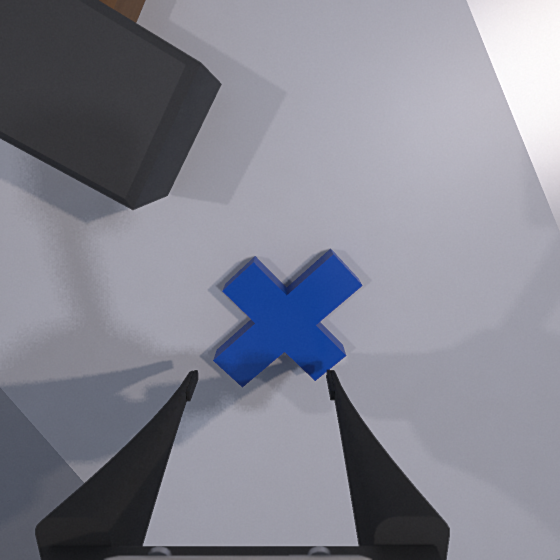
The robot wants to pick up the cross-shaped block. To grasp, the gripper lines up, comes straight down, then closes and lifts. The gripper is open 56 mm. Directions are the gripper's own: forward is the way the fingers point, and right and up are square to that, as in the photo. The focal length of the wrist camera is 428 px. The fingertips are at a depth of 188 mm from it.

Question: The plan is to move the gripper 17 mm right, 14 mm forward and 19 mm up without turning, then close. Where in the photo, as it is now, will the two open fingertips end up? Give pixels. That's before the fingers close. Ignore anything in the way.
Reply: (238, 322) and (361, 321)

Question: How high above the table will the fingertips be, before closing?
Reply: 8 mm

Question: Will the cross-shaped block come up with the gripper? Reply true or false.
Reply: true

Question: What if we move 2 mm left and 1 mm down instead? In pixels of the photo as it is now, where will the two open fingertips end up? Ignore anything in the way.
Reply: (194, 377) and (321, 376)
